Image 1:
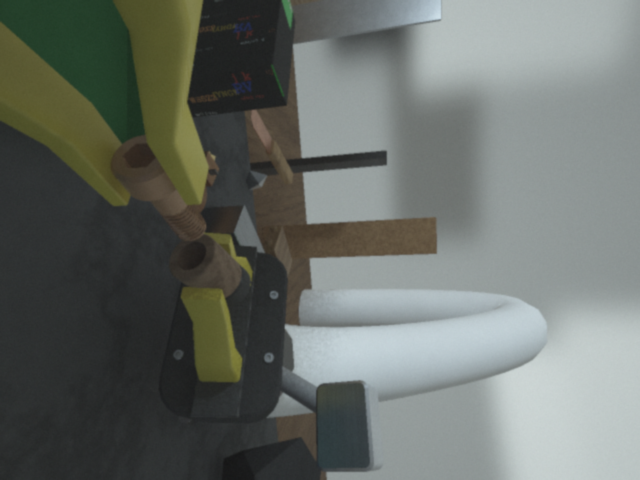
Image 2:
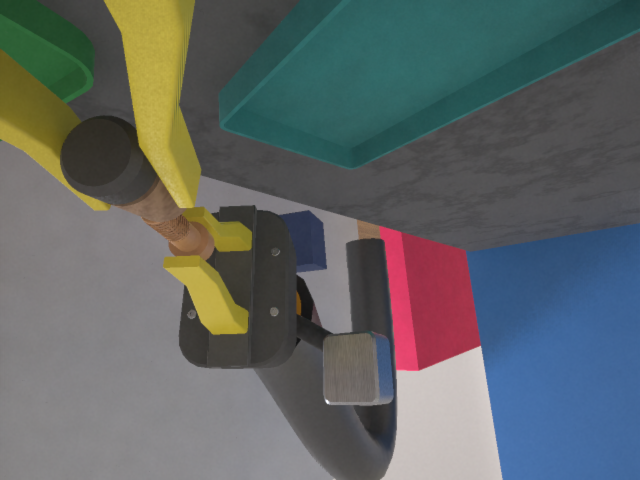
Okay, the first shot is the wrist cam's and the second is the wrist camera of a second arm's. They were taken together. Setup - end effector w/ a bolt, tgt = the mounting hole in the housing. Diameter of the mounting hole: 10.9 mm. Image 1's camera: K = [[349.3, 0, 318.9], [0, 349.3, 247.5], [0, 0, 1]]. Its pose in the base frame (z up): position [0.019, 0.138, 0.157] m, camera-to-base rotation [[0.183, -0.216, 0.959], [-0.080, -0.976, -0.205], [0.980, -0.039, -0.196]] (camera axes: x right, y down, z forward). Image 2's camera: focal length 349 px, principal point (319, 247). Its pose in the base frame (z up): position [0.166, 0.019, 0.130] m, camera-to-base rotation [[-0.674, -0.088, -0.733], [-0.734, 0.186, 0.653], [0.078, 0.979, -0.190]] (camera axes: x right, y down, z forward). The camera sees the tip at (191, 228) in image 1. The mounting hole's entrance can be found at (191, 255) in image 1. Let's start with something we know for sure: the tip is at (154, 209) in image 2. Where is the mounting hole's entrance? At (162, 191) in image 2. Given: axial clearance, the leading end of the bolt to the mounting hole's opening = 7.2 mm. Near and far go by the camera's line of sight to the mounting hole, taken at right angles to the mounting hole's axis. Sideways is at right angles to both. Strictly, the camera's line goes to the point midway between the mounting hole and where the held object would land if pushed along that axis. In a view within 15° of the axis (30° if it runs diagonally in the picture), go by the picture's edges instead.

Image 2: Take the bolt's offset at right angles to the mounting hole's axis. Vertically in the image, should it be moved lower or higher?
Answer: Higher

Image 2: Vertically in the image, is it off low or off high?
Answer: Low

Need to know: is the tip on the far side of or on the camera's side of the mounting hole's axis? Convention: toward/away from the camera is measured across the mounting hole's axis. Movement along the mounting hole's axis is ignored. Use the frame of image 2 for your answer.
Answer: far side

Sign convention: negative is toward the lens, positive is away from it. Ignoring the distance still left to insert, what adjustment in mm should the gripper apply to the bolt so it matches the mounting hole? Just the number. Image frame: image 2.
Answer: -3.4

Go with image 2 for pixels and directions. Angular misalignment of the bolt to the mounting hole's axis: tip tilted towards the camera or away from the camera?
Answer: away

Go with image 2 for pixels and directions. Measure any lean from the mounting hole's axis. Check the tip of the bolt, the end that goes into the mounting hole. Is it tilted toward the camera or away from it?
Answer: Away from it
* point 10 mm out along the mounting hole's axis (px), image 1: (173, 241)
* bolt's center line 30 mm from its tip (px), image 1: (148, 166)
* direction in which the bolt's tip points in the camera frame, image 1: [0.04, 0.47, 0.88]
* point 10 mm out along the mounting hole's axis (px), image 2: (177, 200)
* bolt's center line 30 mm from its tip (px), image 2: (192, 243)
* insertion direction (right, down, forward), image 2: [-0.02, -0.12, -0.99]
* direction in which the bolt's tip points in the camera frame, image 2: [-0.04, -0.34, -0.94]
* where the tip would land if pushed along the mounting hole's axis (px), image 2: (142, 203)
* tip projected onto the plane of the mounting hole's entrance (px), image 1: (203, 239)

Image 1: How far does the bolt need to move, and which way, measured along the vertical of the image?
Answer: 6.5 mm toward the bottom
